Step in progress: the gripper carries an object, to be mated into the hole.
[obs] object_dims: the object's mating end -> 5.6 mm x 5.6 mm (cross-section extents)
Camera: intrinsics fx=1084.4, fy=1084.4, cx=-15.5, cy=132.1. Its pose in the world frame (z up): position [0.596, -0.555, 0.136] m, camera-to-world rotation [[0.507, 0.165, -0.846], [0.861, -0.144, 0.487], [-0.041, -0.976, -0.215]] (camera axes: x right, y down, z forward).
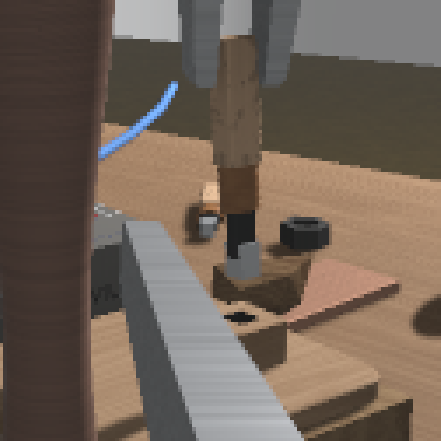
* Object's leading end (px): (243, 275)
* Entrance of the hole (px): (241, 317)
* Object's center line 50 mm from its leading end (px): (232, 61)
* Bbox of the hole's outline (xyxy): [221, 310, 260, 324]
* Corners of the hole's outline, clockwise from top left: (221, 316), (241, 310), (260, 318), (240, 324)
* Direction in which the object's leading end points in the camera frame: [0.09, 0.98, 0.16]
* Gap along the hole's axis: 13 mm
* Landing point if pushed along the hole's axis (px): (243, 326)
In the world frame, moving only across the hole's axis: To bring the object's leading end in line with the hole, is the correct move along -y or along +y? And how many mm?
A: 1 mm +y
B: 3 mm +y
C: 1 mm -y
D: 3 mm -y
B
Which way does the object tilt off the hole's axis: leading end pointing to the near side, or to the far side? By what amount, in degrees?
Near side, 3 degrees
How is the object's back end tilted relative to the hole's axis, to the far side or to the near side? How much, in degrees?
Far side, 3 degrees
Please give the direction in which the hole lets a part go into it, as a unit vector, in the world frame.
[0.00, 0.00, -1.00]
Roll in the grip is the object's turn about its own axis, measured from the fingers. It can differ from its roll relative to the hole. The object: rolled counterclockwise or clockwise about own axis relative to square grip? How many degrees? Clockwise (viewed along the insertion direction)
Hard to tell from this view: somewhere between 3 degrees clockwise and 62 degrees counterclockwise. A closer look or another angle would help.
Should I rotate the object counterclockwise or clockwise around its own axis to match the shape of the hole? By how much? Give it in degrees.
Hard to tell from this view: probably between 51 degrees clockwise and 14 degrees counterclockwise. I'd look again from closer, or from another side.
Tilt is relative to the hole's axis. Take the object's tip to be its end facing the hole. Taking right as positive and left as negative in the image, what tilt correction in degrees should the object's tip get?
-3°
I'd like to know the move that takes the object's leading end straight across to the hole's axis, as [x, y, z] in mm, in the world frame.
[-4.3, 3.3, 0.0]
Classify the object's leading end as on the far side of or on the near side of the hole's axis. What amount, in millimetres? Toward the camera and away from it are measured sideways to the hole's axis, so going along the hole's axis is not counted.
Near side, 5 mm
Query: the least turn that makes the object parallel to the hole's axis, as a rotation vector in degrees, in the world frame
[-1, 4, 0]
